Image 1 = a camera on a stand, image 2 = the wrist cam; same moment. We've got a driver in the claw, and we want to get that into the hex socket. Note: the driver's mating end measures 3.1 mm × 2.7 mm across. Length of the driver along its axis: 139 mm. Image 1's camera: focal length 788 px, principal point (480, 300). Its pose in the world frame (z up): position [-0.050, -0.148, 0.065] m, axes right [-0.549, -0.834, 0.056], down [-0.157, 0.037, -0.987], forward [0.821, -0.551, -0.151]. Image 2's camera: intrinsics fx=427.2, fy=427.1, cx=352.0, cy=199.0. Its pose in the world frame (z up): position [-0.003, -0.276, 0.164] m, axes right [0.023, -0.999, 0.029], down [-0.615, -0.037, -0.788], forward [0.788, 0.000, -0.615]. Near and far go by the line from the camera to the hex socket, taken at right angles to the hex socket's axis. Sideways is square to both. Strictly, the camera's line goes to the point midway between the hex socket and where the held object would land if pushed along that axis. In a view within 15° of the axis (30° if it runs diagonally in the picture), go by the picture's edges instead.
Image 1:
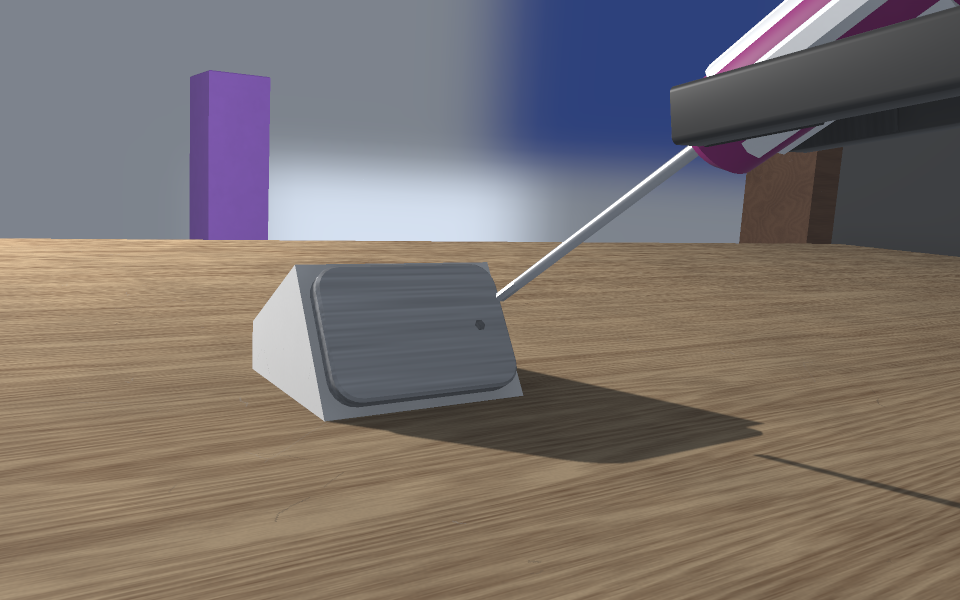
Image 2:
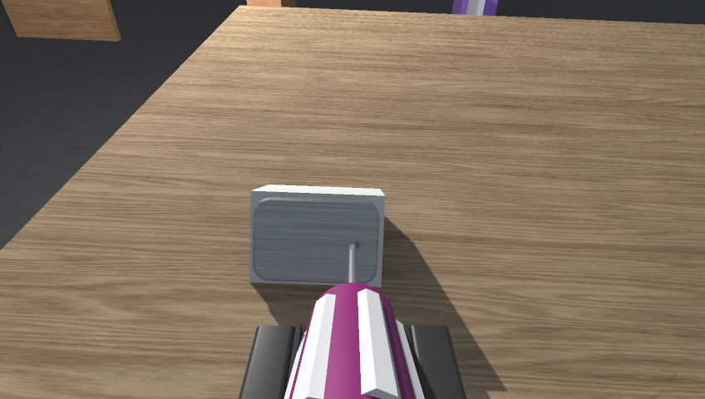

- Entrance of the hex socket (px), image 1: (480, 324)
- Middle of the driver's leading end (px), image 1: (499, 297)
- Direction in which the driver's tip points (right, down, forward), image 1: [-0.50, 0.39, 0.77]
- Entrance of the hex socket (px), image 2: (357, 244)
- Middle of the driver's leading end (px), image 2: (352, 247)
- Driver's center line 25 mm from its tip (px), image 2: (352, 261)
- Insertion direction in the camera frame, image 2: [0.00, -0.11, 0.99]
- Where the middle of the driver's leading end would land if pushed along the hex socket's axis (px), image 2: (352, 239)
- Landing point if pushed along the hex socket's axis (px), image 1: (472, 318)

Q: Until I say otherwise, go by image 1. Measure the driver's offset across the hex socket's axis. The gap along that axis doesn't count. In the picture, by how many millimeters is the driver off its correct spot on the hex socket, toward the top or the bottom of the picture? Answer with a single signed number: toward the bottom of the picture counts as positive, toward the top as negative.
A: -3.0 mm

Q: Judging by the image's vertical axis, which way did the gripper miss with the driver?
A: Up

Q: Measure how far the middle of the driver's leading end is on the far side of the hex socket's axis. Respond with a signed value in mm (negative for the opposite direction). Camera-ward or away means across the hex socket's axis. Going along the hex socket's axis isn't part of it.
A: -0.9

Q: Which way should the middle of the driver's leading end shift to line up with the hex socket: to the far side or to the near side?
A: Far side

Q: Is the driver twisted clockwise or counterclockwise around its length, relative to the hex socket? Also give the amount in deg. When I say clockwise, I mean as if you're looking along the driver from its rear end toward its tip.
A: Unclear from this view: probably between 9.0 degrees clockwise and 21.0 degrees counterclockwise. A closer look or another angle would help.

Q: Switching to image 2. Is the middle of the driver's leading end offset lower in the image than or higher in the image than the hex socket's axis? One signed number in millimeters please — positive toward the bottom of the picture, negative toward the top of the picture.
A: -2.3
